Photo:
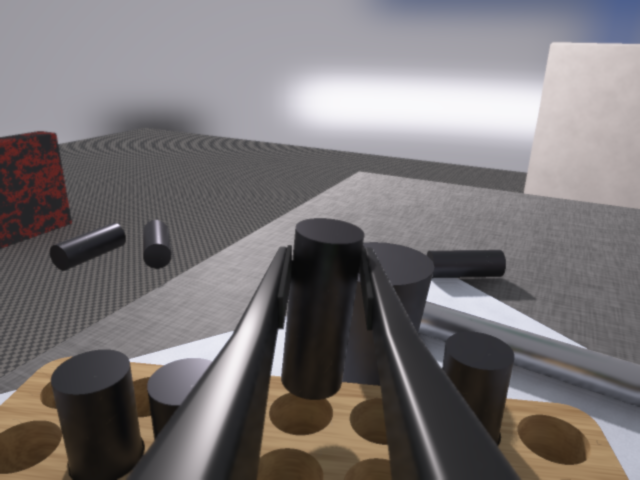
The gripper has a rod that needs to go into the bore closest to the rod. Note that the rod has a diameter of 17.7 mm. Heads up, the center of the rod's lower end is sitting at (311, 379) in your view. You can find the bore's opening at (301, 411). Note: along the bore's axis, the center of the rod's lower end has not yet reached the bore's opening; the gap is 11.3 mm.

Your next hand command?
Tilt the rod's top 5° left, pivoting on its tip. Shift the rod 3 mm left. Then guide it straight in.
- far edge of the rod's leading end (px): (311, 361)
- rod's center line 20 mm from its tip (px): (318, 319)
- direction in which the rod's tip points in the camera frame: [-0.11, 0.92, 0.37]
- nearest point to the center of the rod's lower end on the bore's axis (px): (301, 380)
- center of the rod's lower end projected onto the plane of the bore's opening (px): (310, 410)
